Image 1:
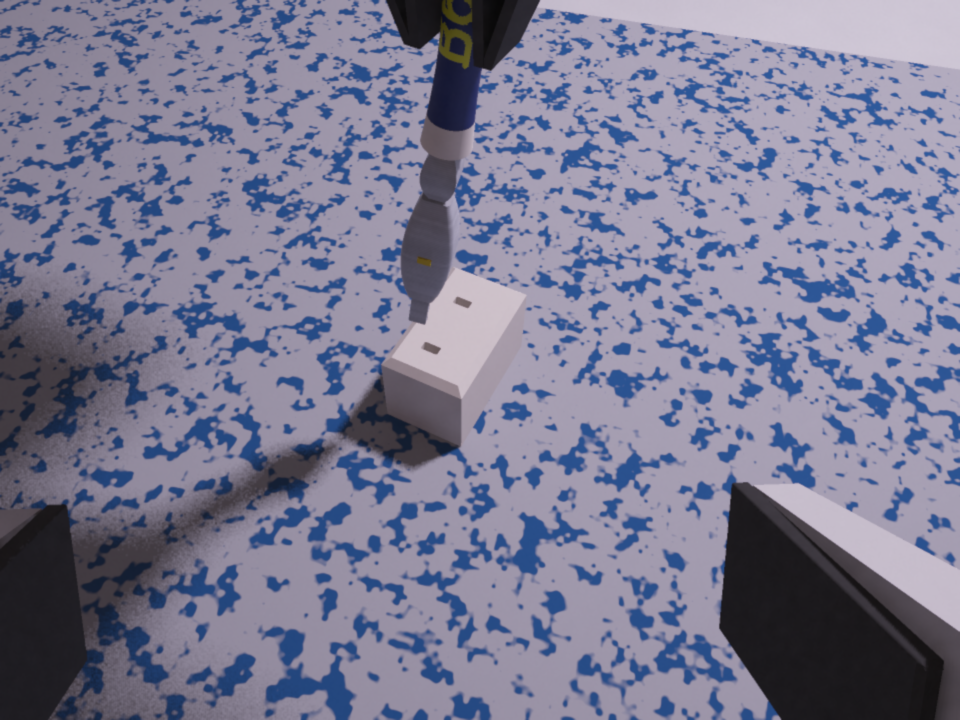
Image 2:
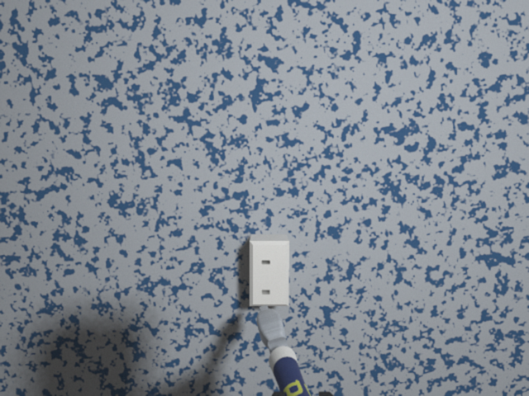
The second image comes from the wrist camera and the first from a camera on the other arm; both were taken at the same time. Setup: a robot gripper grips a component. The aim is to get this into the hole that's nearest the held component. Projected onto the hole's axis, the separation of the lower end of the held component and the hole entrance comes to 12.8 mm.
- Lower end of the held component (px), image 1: (417, 319)
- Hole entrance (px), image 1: (430, 348)
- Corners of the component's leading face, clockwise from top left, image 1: (410, 314), (427, 319), (425, 325), (408, 320)
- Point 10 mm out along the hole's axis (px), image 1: (429, 321)
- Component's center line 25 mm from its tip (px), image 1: (431, 238)
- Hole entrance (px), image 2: (265, 292)
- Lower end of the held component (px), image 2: (263, 307)
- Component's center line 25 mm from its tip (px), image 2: (271, 329)
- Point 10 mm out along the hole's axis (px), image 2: (266, 299)
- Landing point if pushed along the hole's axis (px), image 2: (263, 297)
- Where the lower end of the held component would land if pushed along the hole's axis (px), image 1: (420, 354)

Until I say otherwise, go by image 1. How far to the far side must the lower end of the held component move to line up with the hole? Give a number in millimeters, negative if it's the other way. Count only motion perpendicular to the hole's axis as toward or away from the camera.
1.8

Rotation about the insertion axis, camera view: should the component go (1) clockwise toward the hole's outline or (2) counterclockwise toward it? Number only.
1

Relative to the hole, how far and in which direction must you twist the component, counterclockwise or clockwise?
Twist it 13.7° clockwise.

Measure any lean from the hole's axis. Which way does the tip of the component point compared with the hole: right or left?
Left

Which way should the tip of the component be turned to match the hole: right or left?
Right

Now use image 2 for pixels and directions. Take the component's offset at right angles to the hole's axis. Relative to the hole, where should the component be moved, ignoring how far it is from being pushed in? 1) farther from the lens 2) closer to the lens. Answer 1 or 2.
2
